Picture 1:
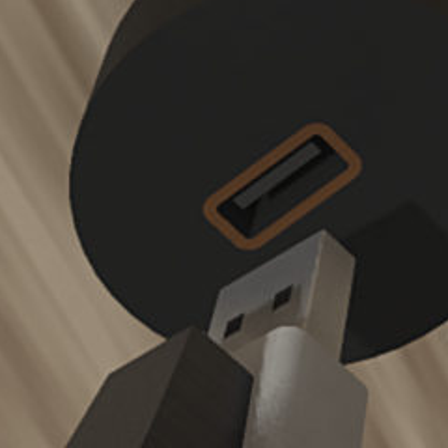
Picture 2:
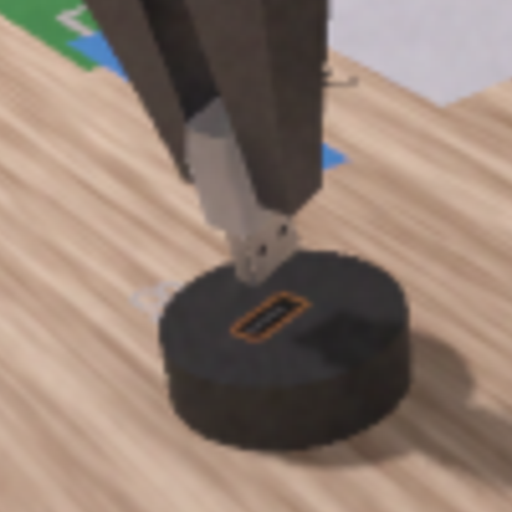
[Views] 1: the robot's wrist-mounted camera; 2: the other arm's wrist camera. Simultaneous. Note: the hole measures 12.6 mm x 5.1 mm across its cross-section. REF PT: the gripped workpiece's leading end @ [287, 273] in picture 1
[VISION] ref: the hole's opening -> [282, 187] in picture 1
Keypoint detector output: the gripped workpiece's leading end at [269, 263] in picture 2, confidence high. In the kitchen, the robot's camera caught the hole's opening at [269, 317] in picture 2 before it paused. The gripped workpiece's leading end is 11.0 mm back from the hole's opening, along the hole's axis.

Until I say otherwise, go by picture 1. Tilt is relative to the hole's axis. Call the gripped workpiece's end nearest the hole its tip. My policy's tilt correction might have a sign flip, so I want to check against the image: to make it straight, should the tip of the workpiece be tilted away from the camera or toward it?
The tip should be tilted away from the camera.
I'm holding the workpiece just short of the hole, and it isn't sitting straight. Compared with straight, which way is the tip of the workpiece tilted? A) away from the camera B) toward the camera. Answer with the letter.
B
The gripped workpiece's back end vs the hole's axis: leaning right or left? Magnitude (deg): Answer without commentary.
left, 6°
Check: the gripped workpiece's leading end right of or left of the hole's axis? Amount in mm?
right, 1.1 mm
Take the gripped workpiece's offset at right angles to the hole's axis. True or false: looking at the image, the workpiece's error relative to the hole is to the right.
True
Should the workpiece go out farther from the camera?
No
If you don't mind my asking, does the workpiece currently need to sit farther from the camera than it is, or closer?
closer
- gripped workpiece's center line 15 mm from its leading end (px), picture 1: [253, 428]
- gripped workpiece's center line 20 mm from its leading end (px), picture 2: [244, 167]
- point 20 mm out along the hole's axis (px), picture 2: [256, 215]
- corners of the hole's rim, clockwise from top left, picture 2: [234, 330], [281, 296], [304, 304], [257, 338]
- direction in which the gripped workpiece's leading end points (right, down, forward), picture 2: [0.19, 0.69, 0.70]
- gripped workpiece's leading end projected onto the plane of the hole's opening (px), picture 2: [276, 318]
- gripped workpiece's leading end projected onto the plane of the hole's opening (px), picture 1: [294, 193]
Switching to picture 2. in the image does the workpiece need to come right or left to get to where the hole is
left
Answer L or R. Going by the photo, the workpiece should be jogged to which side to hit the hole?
L
